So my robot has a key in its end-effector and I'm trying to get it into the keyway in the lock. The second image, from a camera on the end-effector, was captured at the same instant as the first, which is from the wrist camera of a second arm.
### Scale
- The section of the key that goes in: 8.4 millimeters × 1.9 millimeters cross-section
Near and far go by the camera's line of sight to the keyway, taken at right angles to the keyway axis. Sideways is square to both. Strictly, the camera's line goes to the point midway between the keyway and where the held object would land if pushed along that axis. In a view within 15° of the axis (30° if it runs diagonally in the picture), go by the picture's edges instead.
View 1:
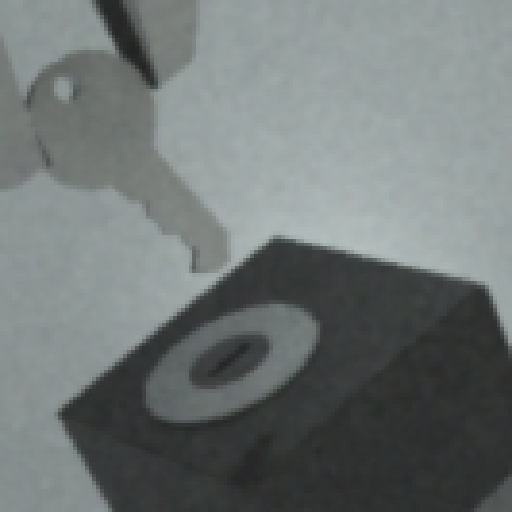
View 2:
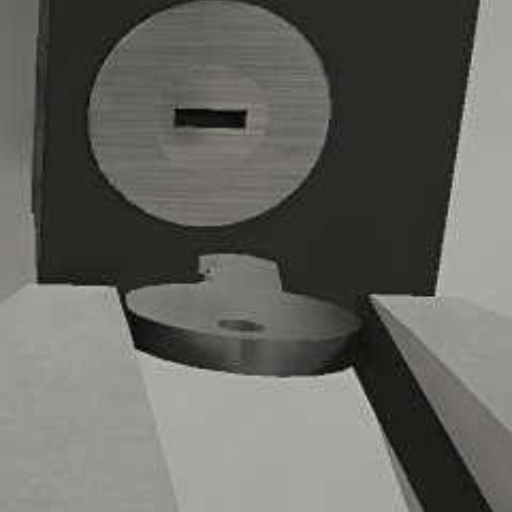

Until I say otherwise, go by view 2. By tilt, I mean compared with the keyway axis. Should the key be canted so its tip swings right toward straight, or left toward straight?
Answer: Left

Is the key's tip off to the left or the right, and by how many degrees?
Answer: The right, 3°

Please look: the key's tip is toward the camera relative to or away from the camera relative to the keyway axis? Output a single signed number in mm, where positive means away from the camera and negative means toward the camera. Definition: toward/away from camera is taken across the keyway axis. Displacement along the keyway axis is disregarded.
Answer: 9.4

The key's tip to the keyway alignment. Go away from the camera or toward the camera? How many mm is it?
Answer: 9.4 mm toward
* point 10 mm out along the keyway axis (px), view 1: (205, 309)
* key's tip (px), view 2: (235, 262)
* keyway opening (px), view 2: (210, 118)

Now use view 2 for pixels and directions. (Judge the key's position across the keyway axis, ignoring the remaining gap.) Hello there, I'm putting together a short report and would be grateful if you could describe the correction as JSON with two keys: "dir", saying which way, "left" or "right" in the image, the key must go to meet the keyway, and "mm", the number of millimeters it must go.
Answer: {"dir": "right", "mm": 3.7}

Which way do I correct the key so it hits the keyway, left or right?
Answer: right
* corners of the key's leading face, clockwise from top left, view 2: (224, 253), (247, 255), (246, 272), (223, 270)

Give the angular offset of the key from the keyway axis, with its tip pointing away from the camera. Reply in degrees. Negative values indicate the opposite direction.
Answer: 19

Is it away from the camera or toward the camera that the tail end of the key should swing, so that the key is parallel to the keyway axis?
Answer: away
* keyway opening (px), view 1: (229, 360)
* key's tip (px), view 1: (222, 267)
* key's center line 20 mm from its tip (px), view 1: (135, 170)
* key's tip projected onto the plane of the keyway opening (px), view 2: (209, 192)
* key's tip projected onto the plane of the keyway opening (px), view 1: (269, 369)
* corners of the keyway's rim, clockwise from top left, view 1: (204, 375), (245, 342), (254, 345), (213, 378)
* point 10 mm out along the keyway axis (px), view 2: (223, 147)
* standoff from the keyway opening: 19.4 mm
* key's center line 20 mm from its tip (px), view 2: (237, 300)
